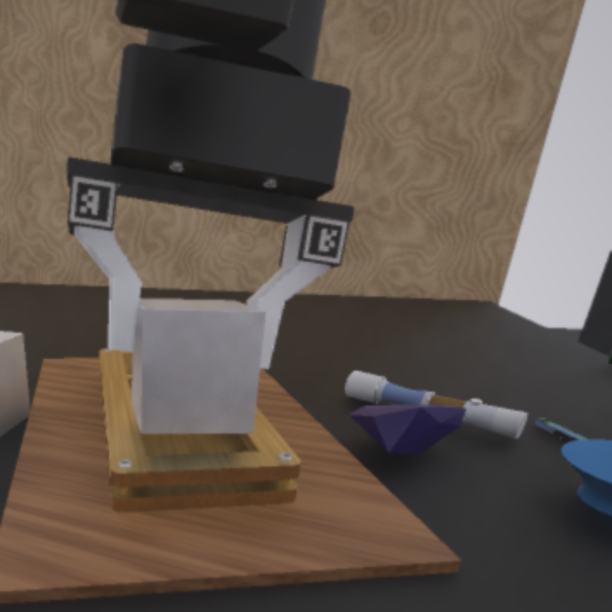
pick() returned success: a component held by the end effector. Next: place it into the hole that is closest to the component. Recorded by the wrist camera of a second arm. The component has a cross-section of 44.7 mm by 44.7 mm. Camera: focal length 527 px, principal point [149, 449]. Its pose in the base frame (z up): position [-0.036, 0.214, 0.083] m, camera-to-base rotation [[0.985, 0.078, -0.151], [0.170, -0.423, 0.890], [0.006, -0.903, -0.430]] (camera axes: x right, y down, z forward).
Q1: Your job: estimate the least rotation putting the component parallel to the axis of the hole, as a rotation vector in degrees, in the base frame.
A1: [5, 0, 0]

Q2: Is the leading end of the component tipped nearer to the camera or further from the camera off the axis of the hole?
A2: nearer

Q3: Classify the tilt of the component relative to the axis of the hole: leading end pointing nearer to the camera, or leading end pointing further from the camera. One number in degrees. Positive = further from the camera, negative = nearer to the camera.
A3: -5

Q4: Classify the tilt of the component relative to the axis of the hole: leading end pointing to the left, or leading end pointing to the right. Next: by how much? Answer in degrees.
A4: left, 1°

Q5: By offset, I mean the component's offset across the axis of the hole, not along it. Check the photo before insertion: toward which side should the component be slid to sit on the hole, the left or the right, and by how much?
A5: The right, 2.4 mm

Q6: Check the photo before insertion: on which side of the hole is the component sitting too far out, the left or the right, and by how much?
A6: The left, 2.4 mm

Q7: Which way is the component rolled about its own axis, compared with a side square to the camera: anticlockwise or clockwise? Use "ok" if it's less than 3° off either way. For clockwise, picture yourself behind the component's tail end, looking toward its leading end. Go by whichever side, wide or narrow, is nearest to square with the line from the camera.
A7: anticlockwise

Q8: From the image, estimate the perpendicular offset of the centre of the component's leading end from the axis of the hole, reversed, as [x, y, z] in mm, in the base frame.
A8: [2.5, -0.9, 0.0]

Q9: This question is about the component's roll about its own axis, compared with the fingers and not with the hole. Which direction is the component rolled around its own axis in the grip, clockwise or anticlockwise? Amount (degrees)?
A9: anticlockwise, 1°

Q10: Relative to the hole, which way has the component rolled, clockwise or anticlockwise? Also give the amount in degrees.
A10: 0°

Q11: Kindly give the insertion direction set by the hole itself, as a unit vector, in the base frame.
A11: [0.00, 0.00, -1.00]

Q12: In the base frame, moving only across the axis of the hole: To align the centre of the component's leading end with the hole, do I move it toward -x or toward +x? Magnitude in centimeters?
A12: +x, 0.25 cm

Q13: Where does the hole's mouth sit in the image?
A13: [192, 430]

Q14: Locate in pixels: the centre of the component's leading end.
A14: [187, 417]

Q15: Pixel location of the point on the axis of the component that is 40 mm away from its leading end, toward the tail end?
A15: [193, 322]

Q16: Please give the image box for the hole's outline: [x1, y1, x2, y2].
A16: [135, 409, 259, 456]

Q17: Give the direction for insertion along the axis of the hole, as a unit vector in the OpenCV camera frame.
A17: [-0.01, 0.90, 0.43]

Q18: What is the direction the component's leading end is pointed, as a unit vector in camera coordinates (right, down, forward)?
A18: [-0.03, 0.94, 0.35]

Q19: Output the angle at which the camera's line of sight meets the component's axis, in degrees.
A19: 73°

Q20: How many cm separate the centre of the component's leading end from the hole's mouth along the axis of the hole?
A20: 0.58 cm

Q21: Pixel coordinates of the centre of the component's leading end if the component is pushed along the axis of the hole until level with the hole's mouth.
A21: [187, 429]

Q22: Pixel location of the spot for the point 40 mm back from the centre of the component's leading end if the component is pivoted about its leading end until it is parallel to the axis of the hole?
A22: [191, 323]
